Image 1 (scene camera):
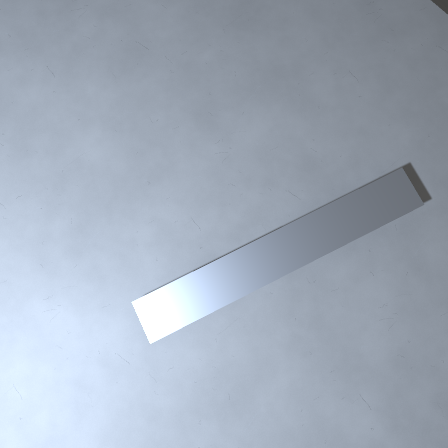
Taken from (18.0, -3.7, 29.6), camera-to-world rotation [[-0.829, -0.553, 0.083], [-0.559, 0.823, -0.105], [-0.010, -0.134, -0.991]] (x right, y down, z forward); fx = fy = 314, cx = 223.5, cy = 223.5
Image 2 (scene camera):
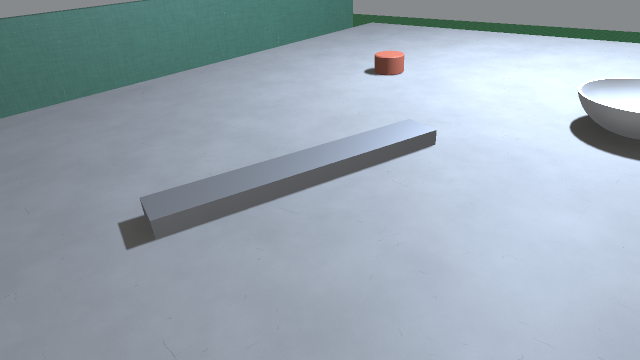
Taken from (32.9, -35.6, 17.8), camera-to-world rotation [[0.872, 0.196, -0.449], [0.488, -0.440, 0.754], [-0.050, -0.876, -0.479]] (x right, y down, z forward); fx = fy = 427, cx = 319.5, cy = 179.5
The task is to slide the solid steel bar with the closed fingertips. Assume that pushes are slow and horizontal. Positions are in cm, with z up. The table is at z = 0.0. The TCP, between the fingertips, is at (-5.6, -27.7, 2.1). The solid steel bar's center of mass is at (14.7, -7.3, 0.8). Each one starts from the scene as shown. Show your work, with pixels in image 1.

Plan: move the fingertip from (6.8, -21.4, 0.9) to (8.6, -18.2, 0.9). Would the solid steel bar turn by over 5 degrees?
Center of mass: (278, 253)
Path: (432, 175) to (398, 192)
Looking along the push, its line passes 0.1 cm right of the center of mass.
That leaves almost no lever to turn it.
Answer: No.

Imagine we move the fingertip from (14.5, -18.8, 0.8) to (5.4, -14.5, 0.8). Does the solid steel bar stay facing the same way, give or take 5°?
Center of mass: (278, 253)
Path: (346, 153) to (407, 244)
Looking along the push, its line passes 10.5 cm left of the center of mass.
Pushing on the left turns it clockwise.
Answer: No.
